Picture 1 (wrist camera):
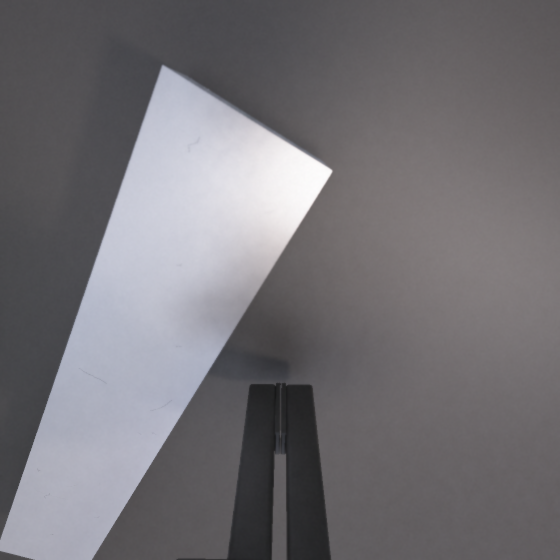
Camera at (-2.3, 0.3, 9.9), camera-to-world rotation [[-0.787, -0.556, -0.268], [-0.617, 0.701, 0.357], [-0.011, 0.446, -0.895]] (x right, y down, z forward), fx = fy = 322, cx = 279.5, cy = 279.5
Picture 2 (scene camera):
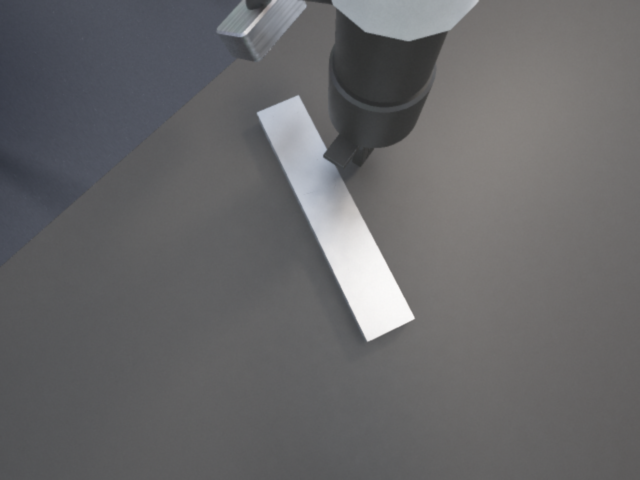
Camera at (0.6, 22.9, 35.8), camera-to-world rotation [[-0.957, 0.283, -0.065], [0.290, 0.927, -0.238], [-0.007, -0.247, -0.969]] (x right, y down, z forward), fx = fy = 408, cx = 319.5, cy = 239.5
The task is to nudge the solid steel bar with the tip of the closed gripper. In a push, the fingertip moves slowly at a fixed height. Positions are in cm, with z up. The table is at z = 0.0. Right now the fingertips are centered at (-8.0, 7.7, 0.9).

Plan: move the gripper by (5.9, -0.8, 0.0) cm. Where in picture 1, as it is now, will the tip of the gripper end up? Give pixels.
(152, 293)

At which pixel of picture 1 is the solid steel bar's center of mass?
(118, 405)

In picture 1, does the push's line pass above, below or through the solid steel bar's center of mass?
Above it

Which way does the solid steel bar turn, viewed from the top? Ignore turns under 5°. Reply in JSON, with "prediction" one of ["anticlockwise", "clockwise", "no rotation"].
{"prediction": "anticlockwise"}

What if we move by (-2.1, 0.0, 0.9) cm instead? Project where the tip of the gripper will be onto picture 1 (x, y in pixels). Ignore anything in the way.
(324, 435)

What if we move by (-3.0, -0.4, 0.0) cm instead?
(345, 421)
